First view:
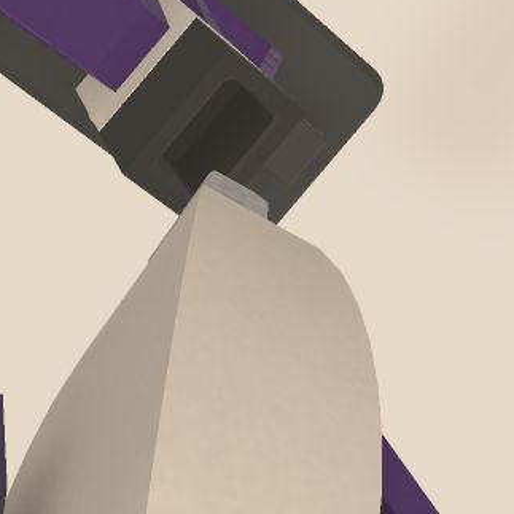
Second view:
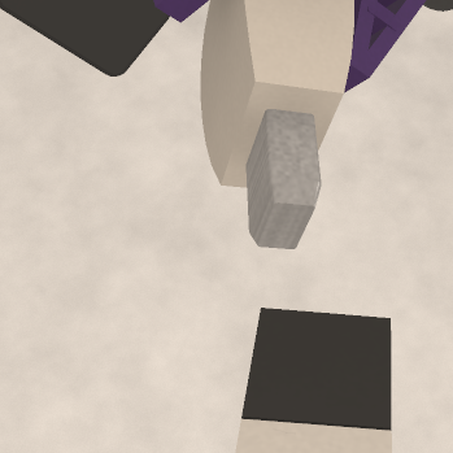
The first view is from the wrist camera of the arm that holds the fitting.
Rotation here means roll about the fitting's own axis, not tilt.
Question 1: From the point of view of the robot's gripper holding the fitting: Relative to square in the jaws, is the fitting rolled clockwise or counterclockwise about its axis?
clockwise

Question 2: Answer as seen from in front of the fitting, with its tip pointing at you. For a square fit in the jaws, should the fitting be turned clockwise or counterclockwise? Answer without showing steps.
clockwise

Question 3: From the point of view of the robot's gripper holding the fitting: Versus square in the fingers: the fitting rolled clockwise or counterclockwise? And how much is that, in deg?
26.4 deg clockwise

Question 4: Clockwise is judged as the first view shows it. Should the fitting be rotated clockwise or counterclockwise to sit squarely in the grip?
counterclockwise
